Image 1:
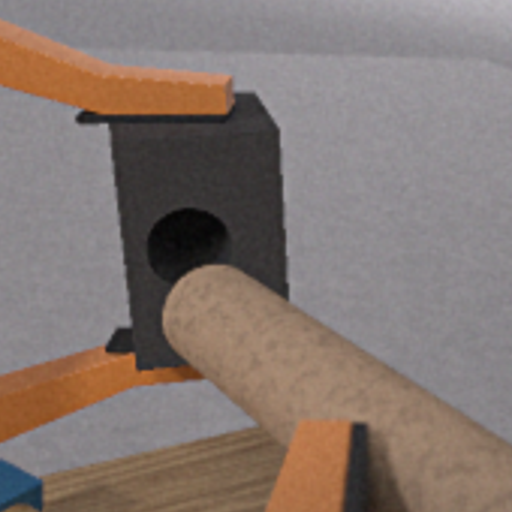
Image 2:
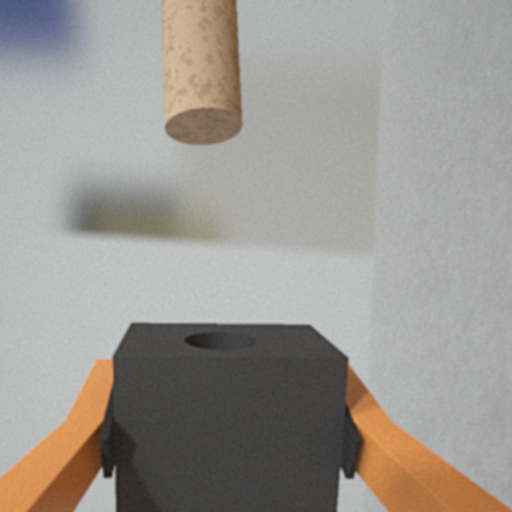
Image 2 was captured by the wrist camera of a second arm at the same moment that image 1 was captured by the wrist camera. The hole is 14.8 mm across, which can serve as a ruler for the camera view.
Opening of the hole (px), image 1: (189, 248)
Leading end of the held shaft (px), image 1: (212, 314)
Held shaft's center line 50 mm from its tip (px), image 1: (393, 450)
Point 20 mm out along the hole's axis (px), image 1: (199, 289)
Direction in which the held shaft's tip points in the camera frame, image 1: [-0.55, -0.28, 0.79]
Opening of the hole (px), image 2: (220, 340)
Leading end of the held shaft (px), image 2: (203, 127)
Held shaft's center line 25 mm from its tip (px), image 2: (198, 2)
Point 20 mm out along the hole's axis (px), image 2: (222, 240)
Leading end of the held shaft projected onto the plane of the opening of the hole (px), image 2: (200, 339)
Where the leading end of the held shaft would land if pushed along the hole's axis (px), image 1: (189, 226)
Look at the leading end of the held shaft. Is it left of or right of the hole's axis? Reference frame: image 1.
Right
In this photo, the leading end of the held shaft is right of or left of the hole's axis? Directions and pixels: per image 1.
Right
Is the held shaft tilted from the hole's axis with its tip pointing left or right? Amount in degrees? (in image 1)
Left, 17°
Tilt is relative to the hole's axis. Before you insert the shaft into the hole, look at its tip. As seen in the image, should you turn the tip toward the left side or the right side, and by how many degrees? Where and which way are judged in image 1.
The right side, 17 degrees
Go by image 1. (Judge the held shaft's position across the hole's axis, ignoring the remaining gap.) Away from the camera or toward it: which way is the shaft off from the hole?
toward
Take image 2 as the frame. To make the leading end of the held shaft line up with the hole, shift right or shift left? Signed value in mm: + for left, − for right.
-4.1
